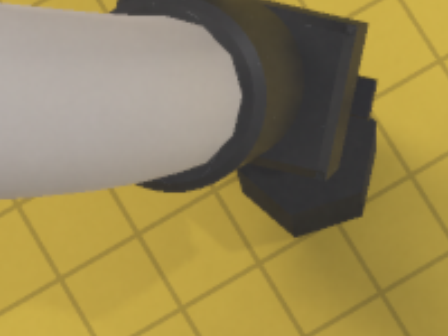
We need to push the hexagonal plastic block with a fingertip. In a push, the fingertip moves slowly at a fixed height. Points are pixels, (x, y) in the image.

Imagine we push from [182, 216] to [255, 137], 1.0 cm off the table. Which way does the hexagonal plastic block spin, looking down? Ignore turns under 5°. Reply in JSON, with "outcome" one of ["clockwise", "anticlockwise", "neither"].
{"outcome": "clockwise"}
